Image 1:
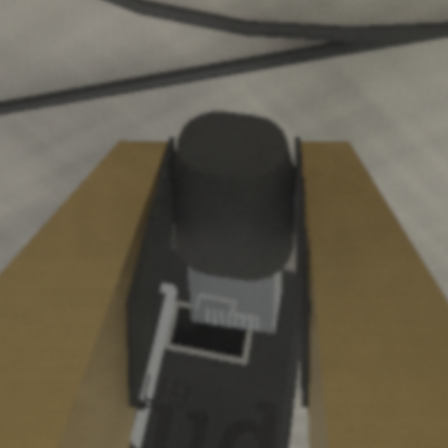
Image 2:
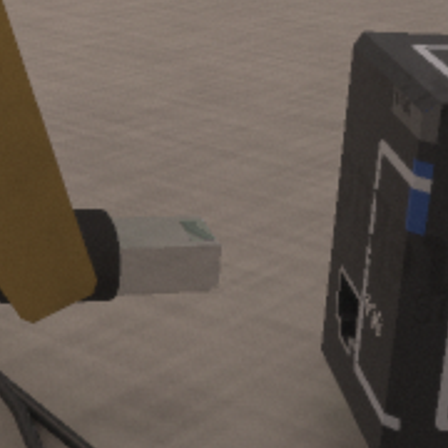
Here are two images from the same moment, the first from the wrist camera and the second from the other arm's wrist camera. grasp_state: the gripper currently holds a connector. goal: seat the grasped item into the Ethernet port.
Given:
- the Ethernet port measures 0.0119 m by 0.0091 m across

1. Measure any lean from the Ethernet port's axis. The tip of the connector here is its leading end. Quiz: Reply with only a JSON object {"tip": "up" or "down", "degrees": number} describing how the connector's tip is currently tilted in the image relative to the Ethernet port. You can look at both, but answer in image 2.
{"tip": "up", "degrees": 3}

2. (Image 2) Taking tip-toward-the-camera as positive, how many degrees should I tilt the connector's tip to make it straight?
7 degrees

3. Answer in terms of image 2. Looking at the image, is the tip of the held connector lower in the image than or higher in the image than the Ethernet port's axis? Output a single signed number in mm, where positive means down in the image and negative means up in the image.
-8.1

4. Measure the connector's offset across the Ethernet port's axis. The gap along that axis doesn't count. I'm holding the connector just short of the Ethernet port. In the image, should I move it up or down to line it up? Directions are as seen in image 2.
down

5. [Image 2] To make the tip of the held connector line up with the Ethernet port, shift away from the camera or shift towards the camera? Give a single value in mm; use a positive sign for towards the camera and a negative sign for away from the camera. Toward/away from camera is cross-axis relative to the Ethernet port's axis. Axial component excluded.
+0.3
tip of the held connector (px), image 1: (237, 306)
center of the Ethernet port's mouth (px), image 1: (210, 331)
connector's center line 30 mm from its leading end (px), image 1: (233, 169)
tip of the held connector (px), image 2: (210, 250)
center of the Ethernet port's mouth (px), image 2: (348, 307)
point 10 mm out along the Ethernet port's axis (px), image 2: (282, 306)
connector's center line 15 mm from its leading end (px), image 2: (109, 254)
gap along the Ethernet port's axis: 20.8 mm
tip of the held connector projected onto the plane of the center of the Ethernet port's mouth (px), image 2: (348, 252)
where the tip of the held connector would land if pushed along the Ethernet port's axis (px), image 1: (222, 379)
